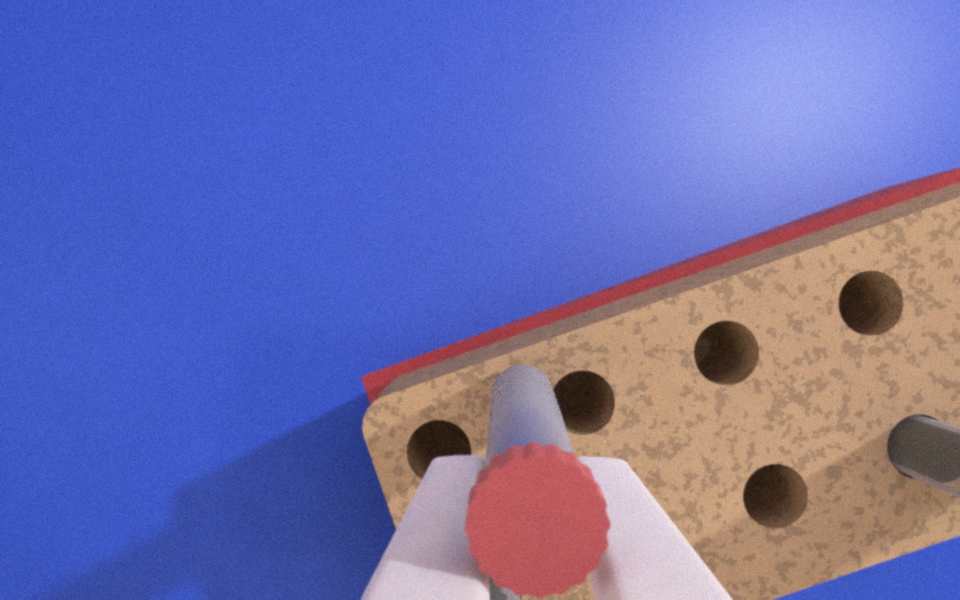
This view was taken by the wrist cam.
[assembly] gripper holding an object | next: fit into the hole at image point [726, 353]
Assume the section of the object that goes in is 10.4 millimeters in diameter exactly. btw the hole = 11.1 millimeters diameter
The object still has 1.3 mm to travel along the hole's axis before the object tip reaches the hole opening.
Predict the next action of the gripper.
Move the object 35.0 mm right and 6.9 mm up in the image. Then slide it straight in.
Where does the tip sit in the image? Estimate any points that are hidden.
(522, 394)
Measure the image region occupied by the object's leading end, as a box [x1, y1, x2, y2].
[494, 366, 549, 421]
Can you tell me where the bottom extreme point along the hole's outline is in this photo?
(726, 385)
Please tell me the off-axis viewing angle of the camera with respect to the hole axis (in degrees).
14°
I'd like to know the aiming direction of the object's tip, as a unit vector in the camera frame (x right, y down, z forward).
[0.03, -0.06, 1.00]
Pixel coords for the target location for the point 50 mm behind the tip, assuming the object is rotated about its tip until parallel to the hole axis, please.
(539, 439)
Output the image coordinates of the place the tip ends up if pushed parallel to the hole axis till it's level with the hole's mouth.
(521, 393)
